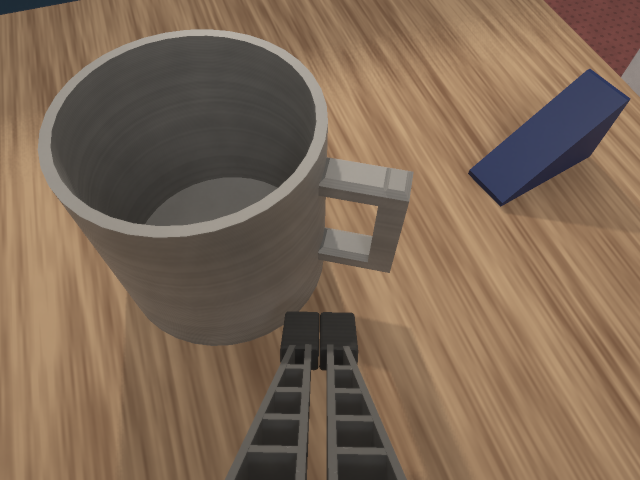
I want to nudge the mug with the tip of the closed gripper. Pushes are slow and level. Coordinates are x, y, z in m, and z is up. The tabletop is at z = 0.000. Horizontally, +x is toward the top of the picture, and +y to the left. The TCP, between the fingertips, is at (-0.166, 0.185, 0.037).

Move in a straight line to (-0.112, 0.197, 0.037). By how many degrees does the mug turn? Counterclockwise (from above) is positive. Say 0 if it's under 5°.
26

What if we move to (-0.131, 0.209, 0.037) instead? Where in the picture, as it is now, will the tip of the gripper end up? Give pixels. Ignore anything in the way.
(253, 230)

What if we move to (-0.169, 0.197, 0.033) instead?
(284, 335)
